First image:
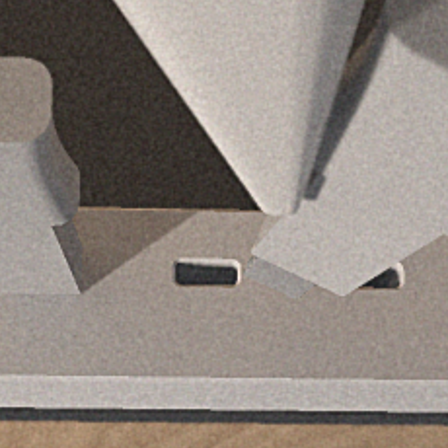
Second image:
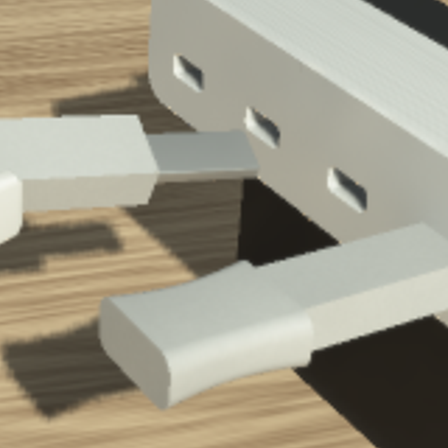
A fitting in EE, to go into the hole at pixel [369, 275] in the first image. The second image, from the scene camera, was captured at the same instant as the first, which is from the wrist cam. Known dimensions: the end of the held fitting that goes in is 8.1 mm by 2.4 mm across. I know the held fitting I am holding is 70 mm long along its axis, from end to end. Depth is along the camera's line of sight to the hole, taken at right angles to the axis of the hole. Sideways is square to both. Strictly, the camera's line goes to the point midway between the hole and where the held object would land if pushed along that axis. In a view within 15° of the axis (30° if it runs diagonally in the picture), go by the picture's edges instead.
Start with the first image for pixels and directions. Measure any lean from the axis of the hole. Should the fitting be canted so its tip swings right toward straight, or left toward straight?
Right
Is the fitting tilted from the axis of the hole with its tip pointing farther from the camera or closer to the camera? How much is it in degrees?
1 degree farther
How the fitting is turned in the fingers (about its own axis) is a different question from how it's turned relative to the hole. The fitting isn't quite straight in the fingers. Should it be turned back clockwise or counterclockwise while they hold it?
It should be turned back counterclockwise, 23 degrees.
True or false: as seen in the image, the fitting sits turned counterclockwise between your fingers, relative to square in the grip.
False
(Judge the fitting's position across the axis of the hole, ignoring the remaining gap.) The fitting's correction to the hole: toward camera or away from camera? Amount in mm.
Away from camera, 10.7 mm.
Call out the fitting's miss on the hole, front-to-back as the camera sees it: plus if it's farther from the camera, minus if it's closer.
-10.7 mm
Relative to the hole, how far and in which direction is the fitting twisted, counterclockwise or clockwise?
It's twisted 22° clockwise.
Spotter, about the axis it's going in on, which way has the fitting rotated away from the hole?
Clockwise
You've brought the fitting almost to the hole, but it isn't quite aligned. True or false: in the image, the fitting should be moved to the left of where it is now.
False
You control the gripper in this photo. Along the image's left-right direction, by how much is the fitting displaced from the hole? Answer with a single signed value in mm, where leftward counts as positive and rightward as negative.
+12.1 mm
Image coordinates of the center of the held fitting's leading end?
(273, 279)
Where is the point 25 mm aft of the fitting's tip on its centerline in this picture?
(325, 231)
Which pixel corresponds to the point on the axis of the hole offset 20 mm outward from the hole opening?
(398, 227)
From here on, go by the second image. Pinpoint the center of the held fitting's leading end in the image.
(249, 153)
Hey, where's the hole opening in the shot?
(262, 127)
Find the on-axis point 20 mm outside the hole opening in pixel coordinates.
(158, 149)
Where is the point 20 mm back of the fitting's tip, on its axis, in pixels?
(129, 159)
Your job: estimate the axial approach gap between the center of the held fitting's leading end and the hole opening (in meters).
0.0129
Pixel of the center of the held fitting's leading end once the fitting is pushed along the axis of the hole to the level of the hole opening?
(317, 138)
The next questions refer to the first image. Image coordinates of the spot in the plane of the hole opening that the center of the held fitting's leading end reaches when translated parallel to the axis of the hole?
(266, 306)
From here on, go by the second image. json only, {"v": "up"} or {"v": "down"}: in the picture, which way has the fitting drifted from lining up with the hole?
{"v": "down"}
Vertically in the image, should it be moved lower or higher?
Higher
